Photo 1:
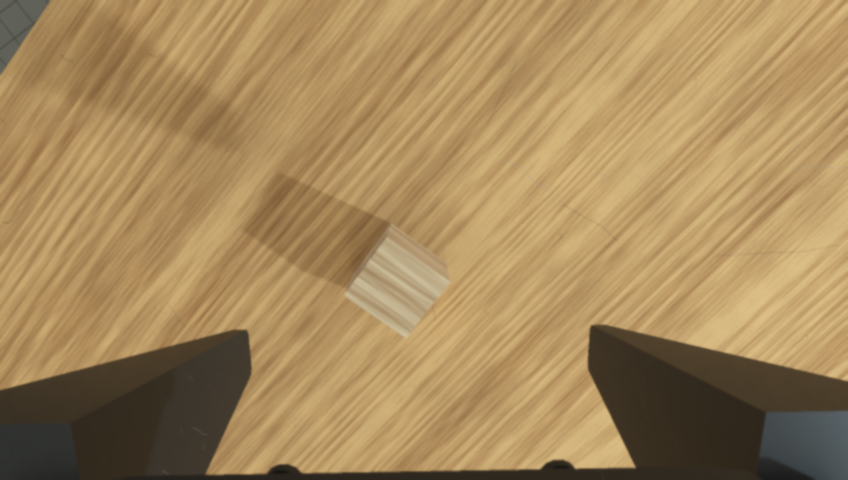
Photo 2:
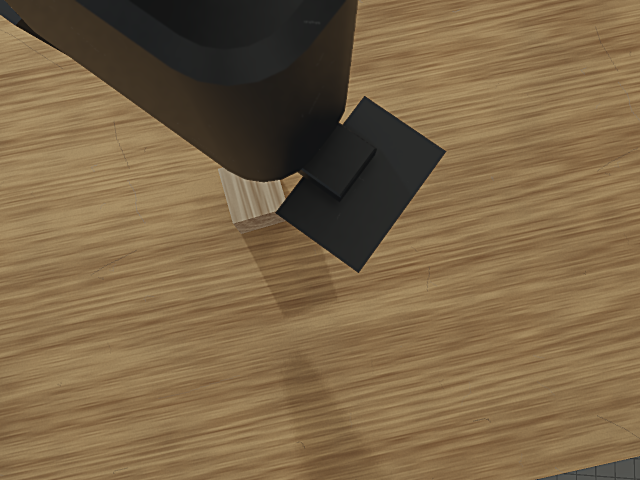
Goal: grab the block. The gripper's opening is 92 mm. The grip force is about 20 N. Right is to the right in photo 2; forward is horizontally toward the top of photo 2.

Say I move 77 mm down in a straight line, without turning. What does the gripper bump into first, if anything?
The table
